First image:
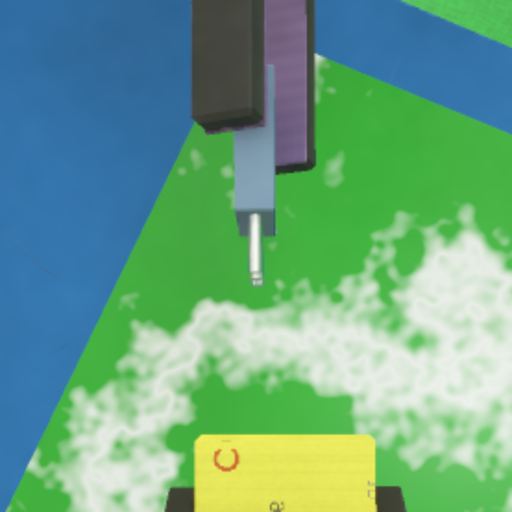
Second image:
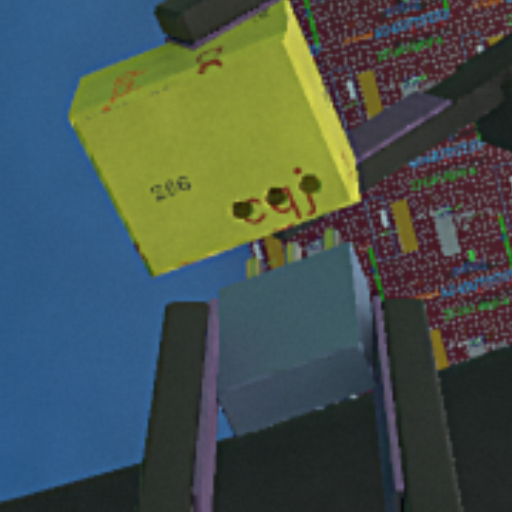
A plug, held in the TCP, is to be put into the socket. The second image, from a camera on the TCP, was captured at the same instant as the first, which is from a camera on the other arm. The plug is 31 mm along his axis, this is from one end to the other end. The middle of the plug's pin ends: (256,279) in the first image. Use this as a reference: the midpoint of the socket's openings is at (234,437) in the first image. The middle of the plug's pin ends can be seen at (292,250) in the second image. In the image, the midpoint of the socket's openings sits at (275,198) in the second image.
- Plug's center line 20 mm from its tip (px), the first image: (256,155)
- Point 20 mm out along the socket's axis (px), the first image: (234,314)
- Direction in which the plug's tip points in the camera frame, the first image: [0.01, 1.00, -0.05]
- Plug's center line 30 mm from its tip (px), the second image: (296,384)
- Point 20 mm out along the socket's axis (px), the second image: (275,266)
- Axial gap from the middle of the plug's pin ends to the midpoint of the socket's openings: 25.0 mm
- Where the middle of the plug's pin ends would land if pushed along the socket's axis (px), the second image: (291,165)
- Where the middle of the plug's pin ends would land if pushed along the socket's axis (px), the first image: (257,436)
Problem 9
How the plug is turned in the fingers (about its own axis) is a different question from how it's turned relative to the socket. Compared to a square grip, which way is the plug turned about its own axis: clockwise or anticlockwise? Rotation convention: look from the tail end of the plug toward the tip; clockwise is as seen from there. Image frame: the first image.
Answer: Anticlockwise
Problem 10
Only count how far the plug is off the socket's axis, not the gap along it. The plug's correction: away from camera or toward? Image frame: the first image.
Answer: Away from the camera.
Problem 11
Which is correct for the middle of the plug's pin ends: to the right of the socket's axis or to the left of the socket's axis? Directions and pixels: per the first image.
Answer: Right
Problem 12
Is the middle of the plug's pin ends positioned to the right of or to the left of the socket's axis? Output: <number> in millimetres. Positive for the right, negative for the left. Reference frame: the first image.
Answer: 3.5
